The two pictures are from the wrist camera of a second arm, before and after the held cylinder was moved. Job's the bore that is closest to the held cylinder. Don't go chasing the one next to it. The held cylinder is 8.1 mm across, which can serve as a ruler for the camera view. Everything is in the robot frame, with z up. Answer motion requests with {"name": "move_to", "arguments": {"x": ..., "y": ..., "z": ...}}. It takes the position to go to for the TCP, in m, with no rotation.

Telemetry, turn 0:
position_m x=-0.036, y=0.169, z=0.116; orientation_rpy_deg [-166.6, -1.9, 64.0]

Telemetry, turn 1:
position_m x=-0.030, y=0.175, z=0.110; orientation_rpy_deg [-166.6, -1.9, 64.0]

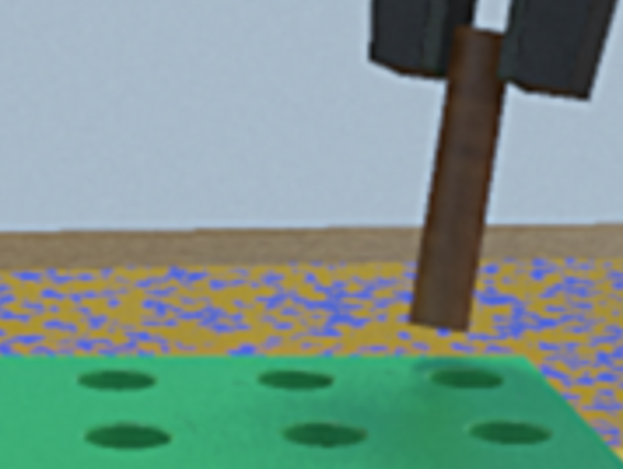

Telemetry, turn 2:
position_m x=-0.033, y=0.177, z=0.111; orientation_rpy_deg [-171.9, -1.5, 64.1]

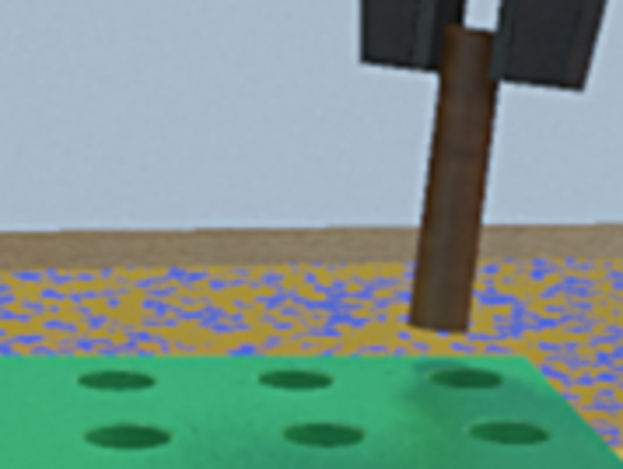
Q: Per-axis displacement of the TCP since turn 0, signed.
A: x=0.003, y=0.008, z=-0.005
